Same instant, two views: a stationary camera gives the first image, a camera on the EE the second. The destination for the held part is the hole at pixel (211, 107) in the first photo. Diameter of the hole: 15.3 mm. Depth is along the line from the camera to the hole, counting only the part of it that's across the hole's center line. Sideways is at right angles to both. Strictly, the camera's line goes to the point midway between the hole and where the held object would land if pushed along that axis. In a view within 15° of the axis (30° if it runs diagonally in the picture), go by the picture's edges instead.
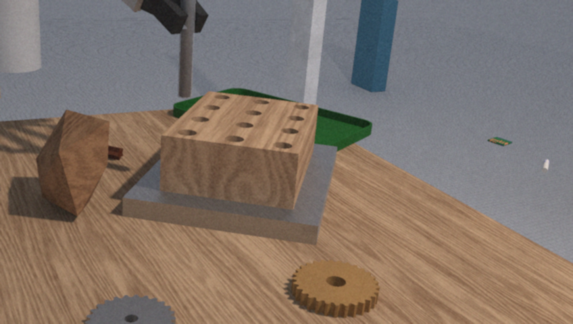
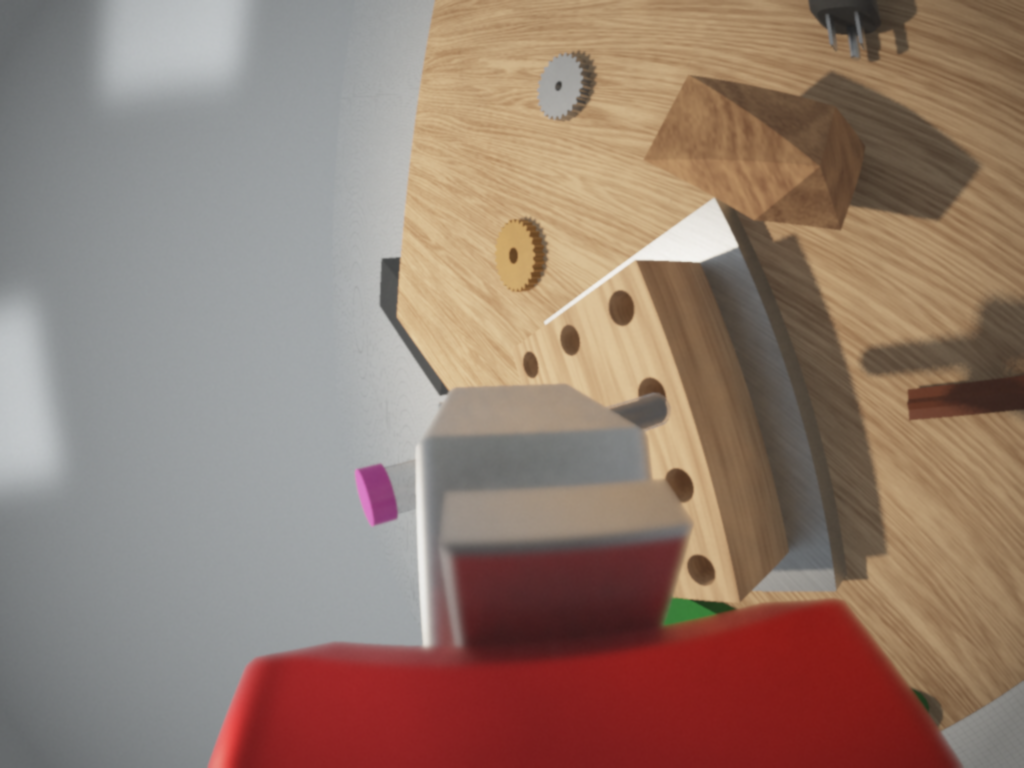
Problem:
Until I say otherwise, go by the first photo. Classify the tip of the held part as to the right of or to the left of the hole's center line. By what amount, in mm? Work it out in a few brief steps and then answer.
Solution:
Tip at (184, 97), hole at (211, 107)
Gap along the axis ≈ 16.0 mm
Pushed straight in, it lands at (184, 115)
Its miss has a component of 27.2 px left
Scale that way ≈ 1.15 px/mm
Offset = 27.2 / 1.15 = 23.7 mm
=> 23.7 mm left
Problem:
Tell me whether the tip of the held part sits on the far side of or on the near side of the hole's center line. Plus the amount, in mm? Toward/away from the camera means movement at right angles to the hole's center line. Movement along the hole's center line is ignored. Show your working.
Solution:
The first photo: tip at (184, 97), hole at (211, 107)
The second photo: tip at (659, 408), hole at (679, 485)
Let g be the gap along the axis, d the offset away from the first photo's camera, and s the offset to the right in the first photo
s ≈ -23.7 mm
In the first photo it looks 7.5 mm out along the axis: 0.96 g + 0.28 d + 0.01 s = 7.5
In the second photo it looks -27.3 mm across the axis (down is positive): 1.0 d - 0.01 s = -27.3
Solving: g = 16.1 mm, d = -27.5 mm
=> 27.5 mm to the near side
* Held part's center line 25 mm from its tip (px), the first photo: (185, 68)
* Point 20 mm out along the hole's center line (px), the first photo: (212, 85)
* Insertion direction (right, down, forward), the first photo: [-0.09, 0.93, 0.35]
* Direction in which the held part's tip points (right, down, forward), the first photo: [-0.09, 0.93, 0.35]
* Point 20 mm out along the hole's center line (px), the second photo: (647, 502)
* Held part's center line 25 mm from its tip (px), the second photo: (609, 425)
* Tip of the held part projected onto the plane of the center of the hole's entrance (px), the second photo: (685, 399)
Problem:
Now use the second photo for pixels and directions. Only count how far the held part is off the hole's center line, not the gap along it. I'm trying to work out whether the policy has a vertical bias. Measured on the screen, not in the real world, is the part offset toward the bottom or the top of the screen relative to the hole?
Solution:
Top
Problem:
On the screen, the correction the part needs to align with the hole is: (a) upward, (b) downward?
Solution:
(b) downward
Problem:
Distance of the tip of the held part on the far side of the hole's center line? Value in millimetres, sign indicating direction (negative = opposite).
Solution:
-20.6
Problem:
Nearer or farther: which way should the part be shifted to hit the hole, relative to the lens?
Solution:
Farther
